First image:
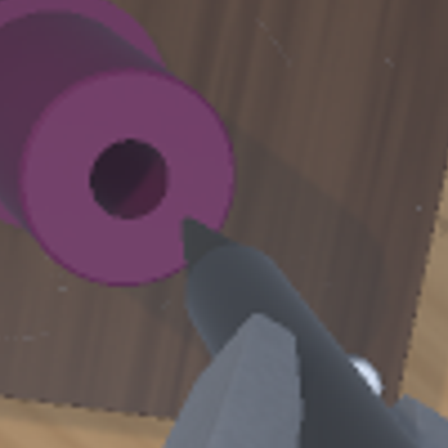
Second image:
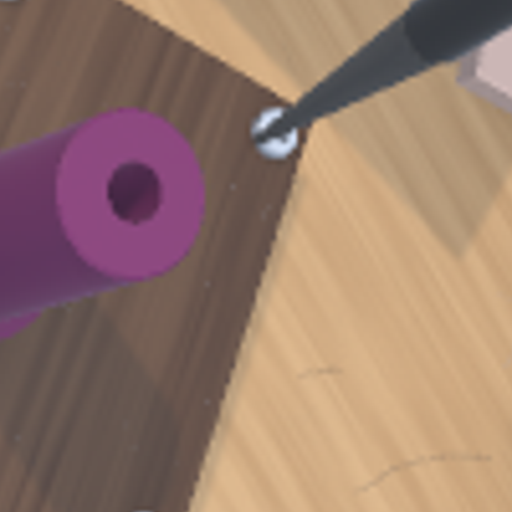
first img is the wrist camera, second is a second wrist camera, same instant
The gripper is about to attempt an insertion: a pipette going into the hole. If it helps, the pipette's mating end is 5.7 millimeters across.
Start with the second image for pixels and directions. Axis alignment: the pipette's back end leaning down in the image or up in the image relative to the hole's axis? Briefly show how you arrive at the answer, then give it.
Tip at [257, 141]
30 mm back along its center line: [423, 36]
If it were straight, that would be at [459, 72]
The difference has a component of 44.8 px up in the image
At about 11.51 px/mm, that's 44.8 / 11.51 = 3.9 mm
Its back end leans asin(3.9 / 30) = 7° that way, so its tip points down in the image
Answer: up

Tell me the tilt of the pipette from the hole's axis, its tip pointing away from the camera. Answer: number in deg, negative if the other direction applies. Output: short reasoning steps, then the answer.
Tip at [257, 141]
30 mm back along its center line: [423, 36]
If it were straight, that would be at [459, 72]
The difference has a component of 21.1 px towards the camera
At about 8.43 px/mm, that's 21.1 / 8.43 = 2.5 mm
Its back end leans asin(2.5 / 30) = 5° that way, so its tip points away from the camera
Answer: 5
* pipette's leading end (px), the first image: [188, 224]
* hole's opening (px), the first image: [129, 179]
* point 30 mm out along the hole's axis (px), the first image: [219, 260]
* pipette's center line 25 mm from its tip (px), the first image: [223, 277]
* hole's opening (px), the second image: [135, 192]
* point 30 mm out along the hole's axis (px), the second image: [311, 133]
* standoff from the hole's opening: 21.7 mm
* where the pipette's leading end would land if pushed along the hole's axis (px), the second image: [133, 183]
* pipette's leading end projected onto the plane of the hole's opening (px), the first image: [125, 168]
